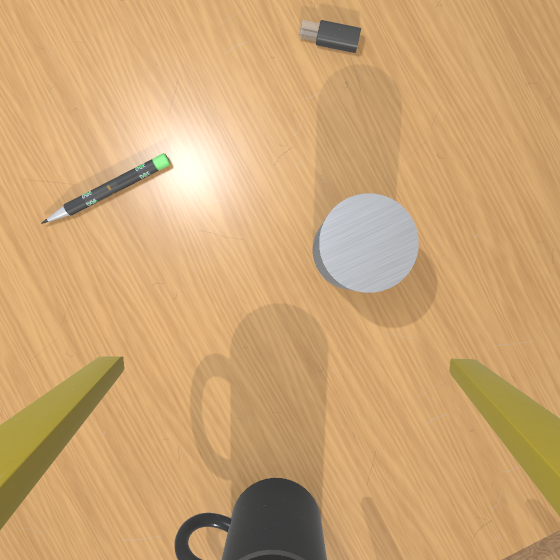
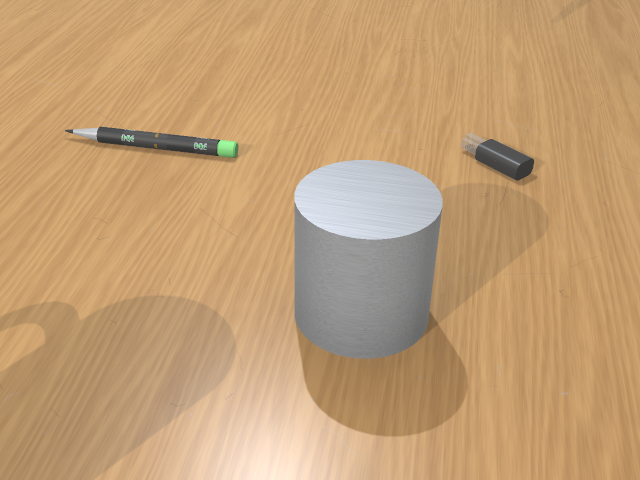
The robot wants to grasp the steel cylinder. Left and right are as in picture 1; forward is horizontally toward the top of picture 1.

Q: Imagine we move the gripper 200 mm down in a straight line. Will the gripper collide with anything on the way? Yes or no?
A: No
